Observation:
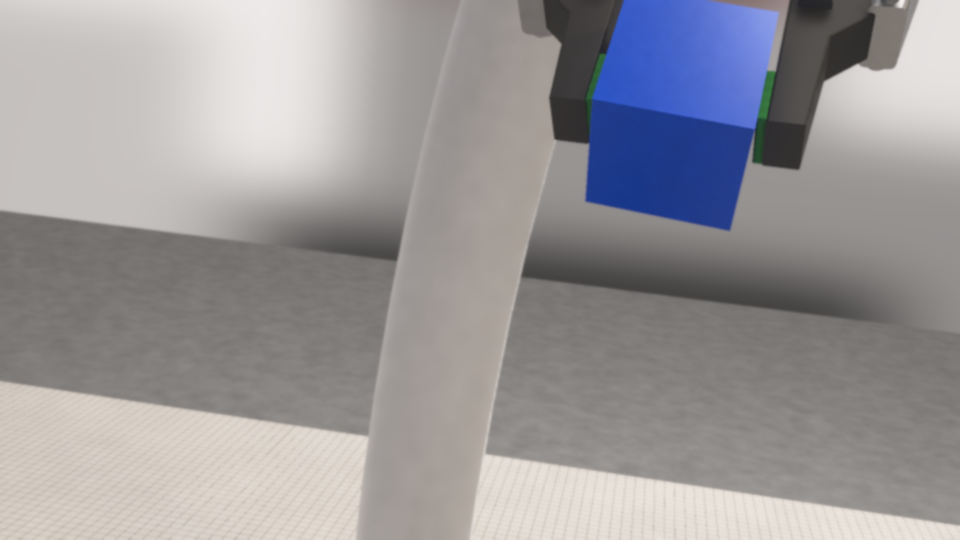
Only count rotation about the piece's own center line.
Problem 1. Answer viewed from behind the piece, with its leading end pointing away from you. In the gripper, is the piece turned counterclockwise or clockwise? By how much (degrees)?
counterclockwise, 6 degrees
